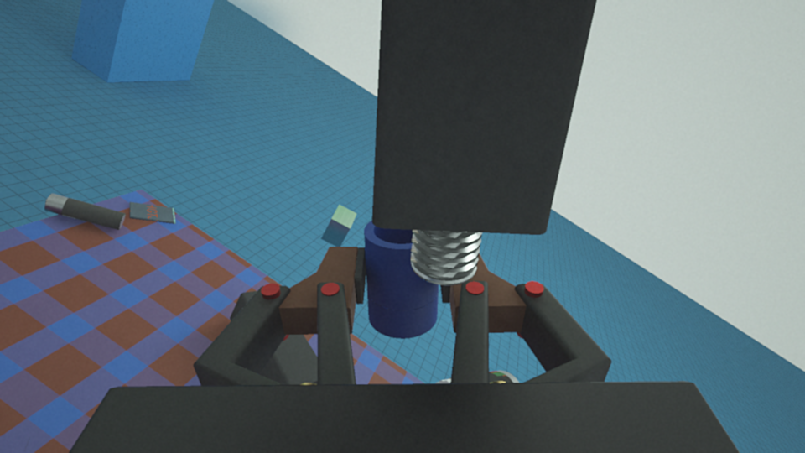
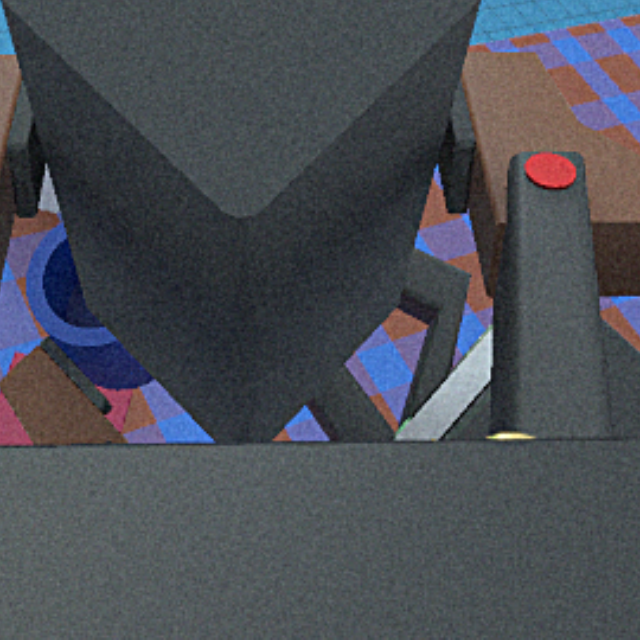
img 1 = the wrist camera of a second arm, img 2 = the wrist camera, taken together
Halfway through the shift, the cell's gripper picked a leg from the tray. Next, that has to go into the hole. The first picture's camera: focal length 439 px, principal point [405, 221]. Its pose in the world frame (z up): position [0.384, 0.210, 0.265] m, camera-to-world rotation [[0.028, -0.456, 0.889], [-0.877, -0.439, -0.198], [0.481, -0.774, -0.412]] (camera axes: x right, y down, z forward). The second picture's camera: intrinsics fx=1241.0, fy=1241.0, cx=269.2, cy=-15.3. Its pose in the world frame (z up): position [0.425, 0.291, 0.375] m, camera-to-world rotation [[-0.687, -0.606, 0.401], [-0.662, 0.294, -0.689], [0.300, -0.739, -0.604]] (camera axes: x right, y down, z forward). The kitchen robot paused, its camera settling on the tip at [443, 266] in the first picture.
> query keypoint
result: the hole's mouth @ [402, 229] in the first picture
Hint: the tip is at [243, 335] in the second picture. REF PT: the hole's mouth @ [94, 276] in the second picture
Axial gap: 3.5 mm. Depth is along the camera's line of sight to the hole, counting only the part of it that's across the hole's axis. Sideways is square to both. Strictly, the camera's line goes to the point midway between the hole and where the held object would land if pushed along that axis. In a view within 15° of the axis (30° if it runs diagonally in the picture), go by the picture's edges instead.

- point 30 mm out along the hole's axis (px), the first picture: [401, 127]
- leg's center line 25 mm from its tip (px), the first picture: [454, 168]
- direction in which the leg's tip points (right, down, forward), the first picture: [-0.05, 0.87, 0.50]
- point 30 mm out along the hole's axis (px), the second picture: [56, 212]
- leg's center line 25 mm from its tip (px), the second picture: [243, 286]
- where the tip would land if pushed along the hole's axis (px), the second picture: [244, 341]
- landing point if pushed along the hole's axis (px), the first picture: [442, 278]

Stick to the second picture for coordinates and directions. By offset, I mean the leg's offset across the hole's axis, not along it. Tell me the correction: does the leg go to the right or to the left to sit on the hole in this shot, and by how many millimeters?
To the left, 17 millimeters

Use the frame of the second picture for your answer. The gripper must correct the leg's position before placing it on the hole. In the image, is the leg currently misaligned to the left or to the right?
To the right

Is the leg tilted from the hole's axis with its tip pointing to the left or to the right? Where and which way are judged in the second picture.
left

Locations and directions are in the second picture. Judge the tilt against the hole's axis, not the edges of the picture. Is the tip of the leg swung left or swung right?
It's swung left.

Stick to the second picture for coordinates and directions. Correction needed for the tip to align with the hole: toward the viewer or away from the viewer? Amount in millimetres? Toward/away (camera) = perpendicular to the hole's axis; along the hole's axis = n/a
away, 21 mm

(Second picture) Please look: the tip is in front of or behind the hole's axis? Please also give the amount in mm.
in front, 21 mm
